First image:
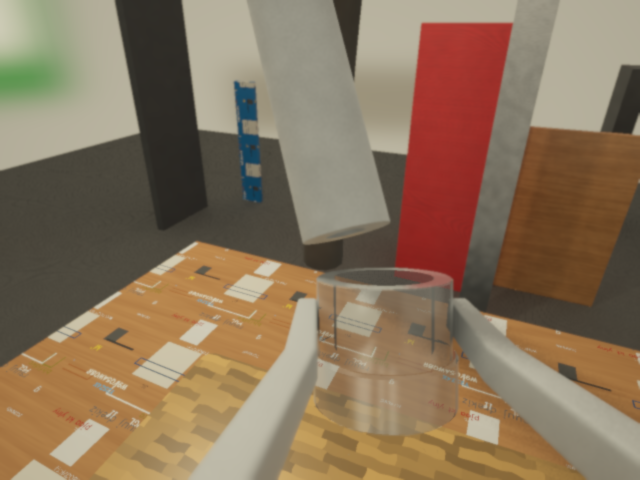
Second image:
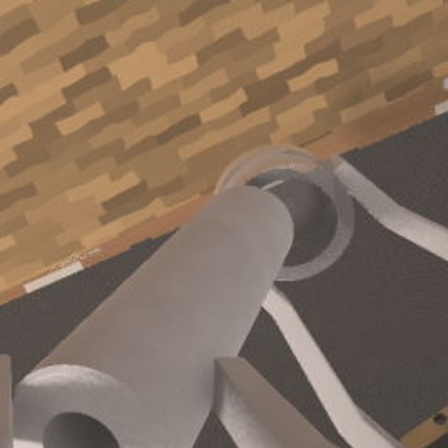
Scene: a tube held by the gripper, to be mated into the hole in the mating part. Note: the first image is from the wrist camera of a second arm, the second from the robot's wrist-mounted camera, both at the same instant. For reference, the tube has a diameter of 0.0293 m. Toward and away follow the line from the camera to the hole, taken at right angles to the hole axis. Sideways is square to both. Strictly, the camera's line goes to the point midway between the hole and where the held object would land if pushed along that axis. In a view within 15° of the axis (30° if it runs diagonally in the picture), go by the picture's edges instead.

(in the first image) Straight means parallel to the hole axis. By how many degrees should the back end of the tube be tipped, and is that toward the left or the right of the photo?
13°, toward the right.
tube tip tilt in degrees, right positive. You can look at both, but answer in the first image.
13
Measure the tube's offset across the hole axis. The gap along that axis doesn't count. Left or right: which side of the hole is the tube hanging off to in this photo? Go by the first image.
left
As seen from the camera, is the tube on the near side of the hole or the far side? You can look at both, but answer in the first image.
far
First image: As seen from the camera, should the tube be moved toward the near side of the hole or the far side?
near
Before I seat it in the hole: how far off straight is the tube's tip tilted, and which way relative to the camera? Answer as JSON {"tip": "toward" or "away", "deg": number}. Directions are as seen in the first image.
{"tip": "toward", "deg": 9}
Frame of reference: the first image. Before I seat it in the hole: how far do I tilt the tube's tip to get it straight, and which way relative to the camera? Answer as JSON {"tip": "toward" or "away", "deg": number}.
{"tip": "away", "deg": 9}
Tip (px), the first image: (346, 233)
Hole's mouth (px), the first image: (382, 276)
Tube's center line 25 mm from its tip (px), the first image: (328, 161)
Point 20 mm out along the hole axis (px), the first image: (382, 210)
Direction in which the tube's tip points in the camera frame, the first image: [0.23, 0.97, -0.12]
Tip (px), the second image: (244, 230)
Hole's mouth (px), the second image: (288, 223)
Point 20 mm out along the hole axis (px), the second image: (298, 238)
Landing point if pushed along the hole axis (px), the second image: (240, 221)
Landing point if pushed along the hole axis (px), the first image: (346, 272)
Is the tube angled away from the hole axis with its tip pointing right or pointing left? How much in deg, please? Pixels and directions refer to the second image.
15 deg right
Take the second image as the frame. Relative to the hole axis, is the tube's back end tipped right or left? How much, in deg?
15 deg left
